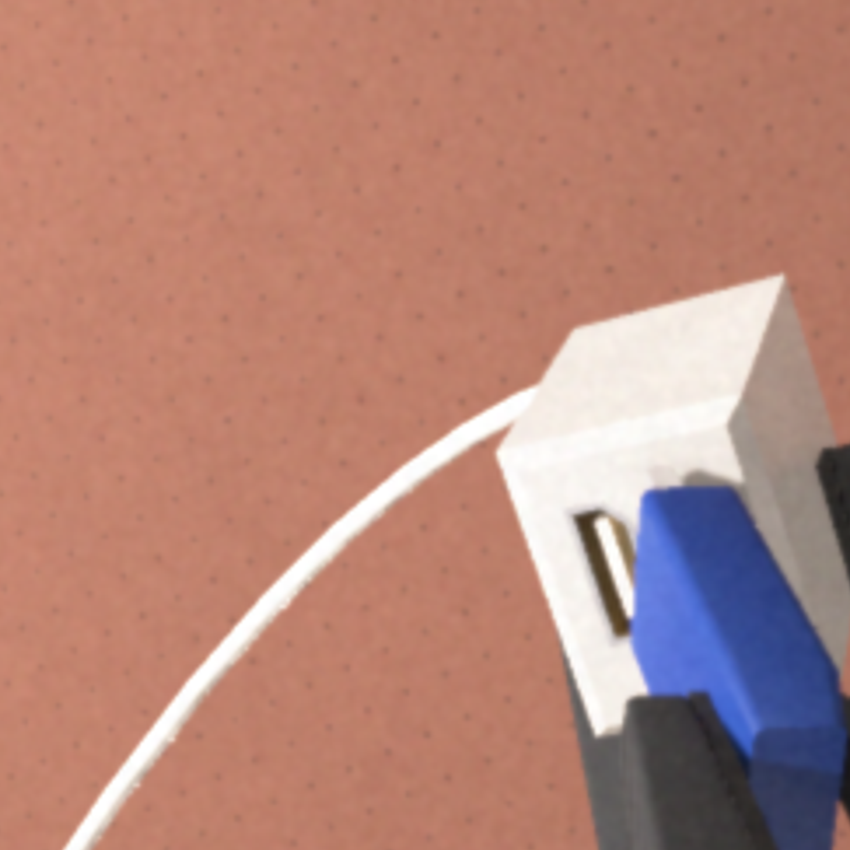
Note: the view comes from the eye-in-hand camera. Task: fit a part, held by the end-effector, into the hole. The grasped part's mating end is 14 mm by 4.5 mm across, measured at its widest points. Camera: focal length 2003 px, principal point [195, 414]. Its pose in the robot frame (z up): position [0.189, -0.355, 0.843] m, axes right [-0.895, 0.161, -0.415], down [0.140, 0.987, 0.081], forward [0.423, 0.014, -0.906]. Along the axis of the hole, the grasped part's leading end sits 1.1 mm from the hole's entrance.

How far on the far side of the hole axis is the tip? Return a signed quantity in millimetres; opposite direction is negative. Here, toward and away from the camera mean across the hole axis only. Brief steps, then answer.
Tip at [662, 526], hole at [616, 572]
Gap along the axis ≈ 1.1 mm
Pushed straight in, it lands at [663, 522]
Its miss has a component of 64.2 px towards the camera
Scale that way ≈ 8.75 px/mm
Offset = 64.2 / 8.75 = 7.3 mm
=> -7.3

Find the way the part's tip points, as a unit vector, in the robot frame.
[0.33, -0.39, -0.86]

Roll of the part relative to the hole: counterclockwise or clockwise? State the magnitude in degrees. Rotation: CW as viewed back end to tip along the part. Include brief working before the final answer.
Across its tip, its midline runs from [640, 527] to [684, 525]
Matched to the hole, that would run from [640, 534] to [683, 519]
So it's rolled about 21° clockwise
=> Clockwise, 21°

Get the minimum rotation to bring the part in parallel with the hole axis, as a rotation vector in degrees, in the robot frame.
[9, 19, -5]

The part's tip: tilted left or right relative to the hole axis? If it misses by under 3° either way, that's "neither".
Left

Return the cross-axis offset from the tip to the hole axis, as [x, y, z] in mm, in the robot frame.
[5.9, 4.8, -1.3]

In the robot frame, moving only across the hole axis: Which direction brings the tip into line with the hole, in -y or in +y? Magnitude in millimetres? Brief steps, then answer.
Move right ≈ -2.5 mm, along [-0.85, 0.51, -0.14]
Move away from the camera ≈ 7.3 mm, along [0.53, 0.82, -0.23]
y: -2.5 × 0.51 + 7.3 × 0.82 = 4.7 mm
=> +y, 4.7 mm

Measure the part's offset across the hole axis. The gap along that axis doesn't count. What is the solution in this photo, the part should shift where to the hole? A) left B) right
A

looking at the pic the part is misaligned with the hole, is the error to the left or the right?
to the right

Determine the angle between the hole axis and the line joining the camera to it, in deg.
26°

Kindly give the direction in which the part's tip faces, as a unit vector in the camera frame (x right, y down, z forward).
[-0.01, -0.41, 0.91]

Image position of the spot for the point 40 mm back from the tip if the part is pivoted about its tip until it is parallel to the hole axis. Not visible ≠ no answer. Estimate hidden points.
[588, 711]
